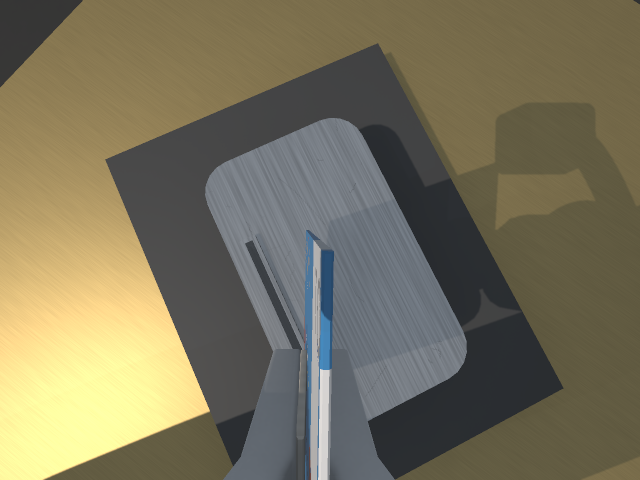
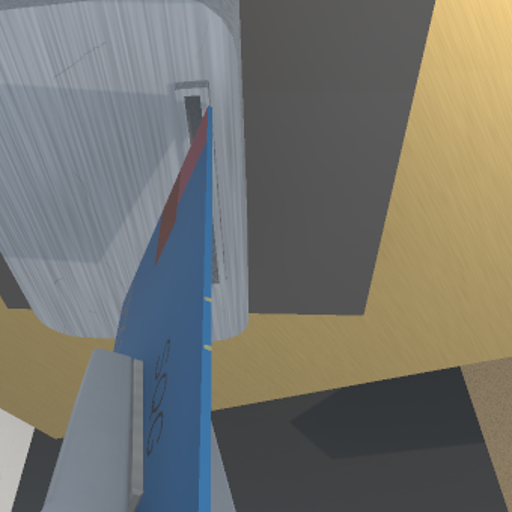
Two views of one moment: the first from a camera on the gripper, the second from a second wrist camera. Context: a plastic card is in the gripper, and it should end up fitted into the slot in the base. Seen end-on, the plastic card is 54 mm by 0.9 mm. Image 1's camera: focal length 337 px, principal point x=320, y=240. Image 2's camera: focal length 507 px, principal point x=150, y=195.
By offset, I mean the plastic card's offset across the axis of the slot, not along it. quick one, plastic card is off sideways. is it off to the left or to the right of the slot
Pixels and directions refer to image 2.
to the left
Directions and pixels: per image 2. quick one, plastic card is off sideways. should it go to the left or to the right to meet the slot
to the right
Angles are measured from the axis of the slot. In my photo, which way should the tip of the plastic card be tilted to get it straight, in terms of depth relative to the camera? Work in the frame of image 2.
Toward the camera
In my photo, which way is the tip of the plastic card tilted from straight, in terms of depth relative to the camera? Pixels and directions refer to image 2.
Away from the camera
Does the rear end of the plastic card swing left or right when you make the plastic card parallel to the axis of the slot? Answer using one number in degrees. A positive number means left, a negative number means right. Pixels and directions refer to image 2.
1
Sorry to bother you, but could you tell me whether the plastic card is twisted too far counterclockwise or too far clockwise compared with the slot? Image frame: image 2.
Clockwise
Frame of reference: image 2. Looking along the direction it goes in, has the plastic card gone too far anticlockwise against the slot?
No
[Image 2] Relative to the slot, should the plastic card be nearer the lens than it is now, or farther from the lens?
Farther
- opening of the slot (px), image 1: x=281, y=313
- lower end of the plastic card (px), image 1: x=306, y=310
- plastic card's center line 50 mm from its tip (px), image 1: x=310, y=380
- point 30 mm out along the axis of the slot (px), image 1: x=271, y=323
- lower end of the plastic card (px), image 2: x=161, y=218
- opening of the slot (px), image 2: x=204, y=206
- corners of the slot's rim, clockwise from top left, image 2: x=183, y=96, x=200, y=95, x=219, y=283, x=208, y=283
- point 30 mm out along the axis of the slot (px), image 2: x=196, y=326
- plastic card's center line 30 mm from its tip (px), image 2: x=145, y=328
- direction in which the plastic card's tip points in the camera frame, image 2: [0.10, -0.55, 0.83]
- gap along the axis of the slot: 6 mm
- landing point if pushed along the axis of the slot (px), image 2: x=164, y=198
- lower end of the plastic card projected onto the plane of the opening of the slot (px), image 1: x=306, y=309
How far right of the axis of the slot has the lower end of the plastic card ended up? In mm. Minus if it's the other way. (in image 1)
9
